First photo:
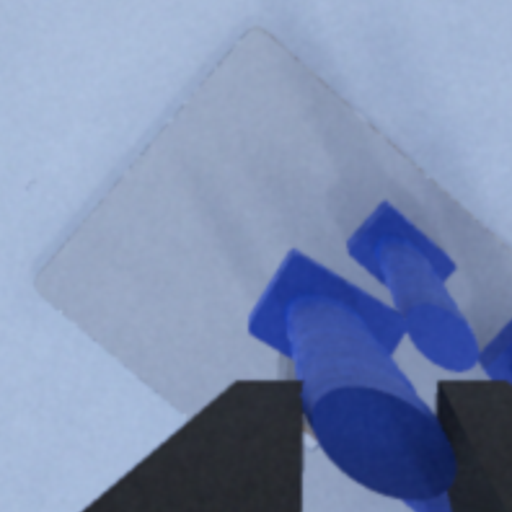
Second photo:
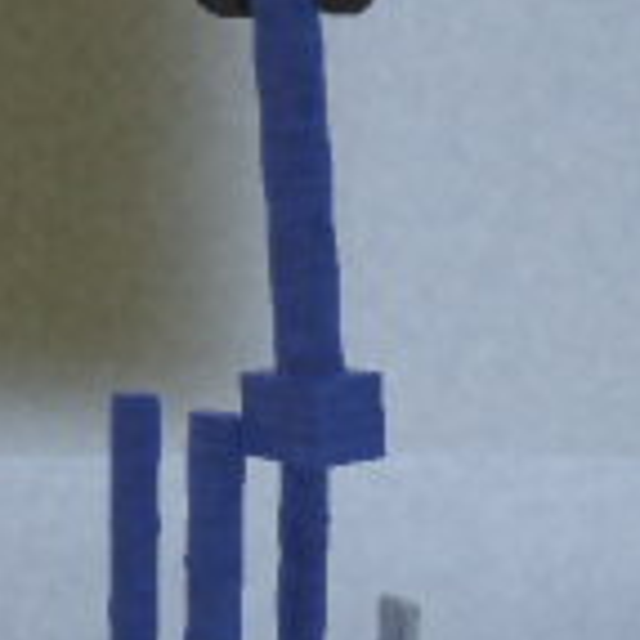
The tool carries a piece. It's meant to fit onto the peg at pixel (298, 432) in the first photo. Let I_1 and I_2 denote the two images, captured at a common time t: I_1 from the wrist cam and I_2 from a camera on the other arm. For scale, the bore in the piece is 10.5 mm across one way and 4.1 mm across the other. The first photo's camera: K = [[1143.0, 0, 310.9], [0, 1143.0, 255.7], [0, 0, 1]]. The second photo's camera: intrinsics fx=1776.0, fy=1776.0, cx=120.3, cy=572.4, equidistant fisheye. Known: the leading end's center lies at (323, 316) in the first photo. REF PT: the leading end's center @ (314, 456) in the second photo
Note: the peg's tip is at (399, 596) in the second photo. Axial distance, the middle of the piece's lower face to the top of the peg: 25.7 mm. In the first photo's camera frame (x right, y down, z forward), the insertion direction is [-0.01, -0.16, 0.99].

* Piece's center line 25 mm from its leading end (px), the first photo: (334, 340)
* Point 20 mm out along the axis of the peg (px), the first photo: (297, 470)
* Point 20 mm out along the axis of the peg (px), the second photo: (403, 477)
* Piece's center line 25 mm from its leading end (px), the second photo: (304, 291)
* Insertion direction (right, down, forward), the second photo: [-0.01, 0.98, 0.18]
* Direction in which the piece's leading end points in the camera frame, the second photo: [0.08, 0.97, 0.23]
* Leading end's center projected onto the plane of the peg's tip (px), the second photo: (310, 622)
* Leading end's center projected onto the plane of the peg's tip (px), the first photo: (320, 285)
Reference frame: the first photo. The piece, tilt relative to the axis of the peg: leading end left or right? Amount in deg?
Left, 2°
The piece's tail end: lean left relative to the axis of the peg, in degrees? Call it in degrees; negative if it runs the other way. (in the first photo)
-2
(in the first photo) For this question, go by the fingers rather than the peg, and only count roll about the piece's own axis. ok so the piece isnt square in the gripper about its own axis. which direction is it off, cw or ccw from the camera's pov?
cw
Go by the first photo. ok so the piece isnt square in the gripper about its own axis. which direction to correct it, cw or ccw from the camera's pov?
ccw
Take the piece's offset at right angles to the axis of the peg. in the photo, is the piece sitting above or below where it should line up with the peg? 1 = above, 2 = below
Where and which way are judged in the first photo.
1
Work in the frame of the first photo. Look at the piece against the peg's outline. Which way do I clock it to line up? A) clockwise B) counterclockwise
A
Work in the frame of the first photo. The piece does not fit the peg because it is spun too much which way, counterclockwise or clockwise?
counterclockwise
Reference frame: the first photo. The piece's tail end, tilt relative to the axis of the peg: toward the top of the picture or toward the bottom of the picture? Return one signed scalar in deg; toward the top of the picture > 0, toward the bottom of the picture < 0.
+5
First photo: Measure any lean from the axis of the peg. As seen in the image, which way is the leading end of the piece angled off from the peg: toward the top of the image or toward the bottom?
bottom
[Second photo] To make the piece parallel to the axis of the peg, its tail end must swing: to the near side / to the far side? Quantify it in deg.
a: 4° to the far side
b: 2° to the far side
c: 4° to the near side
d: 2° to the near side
a
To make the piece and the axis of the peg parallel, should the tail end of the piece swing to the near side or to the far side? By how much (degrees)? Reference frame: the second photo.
Far side, 4°
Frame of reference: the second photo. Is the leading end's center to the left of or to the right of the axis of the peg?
Left
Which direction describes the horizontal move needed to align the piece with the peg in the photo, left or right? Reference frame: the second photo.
Right
